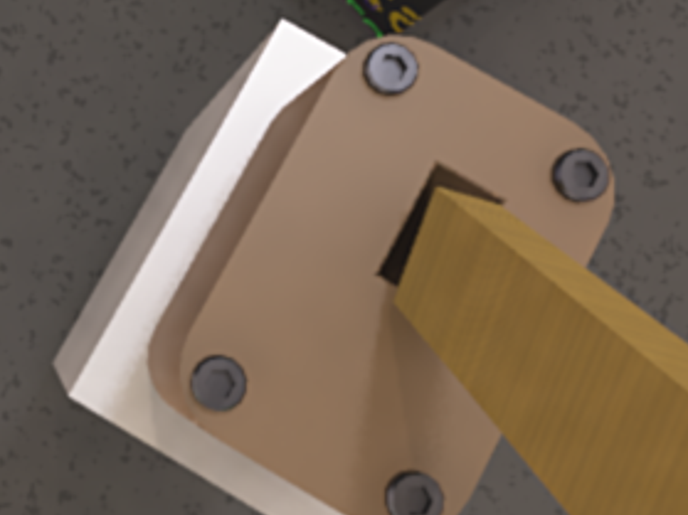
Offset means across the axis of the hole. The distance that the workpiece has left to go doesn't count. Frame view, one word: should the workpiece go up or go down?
up
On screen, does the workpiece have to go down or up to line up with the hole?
Up
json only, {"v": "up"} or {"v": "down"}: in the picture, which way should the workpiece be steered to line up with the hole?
{"v": "up"}
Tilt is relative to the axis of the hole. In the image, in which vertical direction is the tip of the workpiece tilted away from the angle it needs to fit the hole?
Up
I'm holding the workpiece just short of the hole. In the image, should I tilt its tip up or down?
Down
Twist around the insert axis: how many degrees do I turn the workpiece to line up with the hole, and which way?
14.2°, clockwise
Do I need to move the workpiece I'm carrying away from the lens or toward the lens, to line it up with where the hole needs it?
I need to move it away from the lens.
